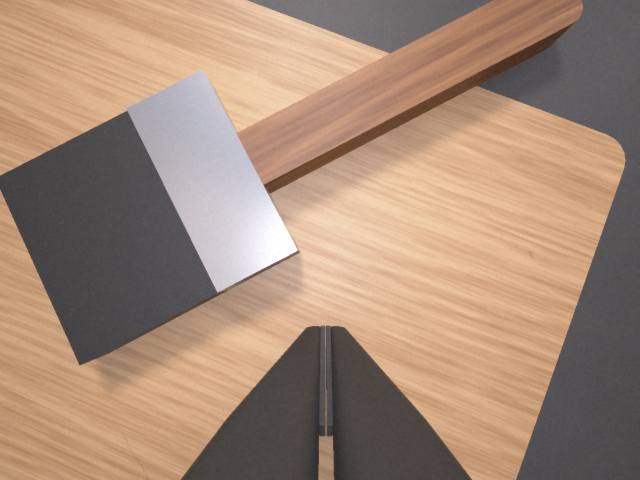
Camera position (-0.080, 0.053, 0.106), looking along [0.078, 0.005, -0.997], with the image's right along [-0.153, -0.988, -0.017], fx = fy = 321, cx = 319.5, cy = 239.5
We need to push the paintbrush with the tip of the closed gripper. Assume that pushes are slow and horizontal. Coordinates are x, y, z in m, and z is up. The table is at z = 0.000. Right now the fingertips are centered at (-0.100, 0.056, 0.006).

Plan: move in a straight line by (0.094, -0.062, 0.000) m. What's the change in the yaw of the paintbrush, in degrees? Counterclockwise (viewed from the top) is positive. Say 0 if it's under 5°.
12
